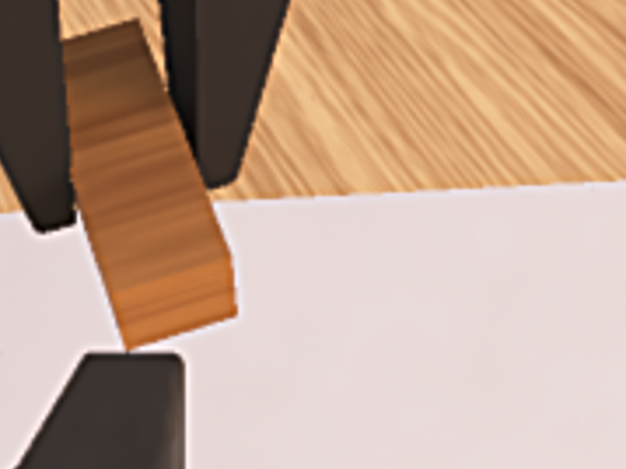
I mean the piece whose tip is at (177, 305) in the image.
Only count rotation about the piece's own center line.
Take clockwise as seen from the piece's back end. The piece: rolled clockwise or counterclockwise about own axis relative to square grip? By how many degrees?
Clockwise, 9.5°

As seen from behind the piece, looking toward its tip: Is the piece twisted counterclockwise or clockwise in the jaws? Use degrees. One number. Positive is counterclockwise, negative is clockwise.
-9.5
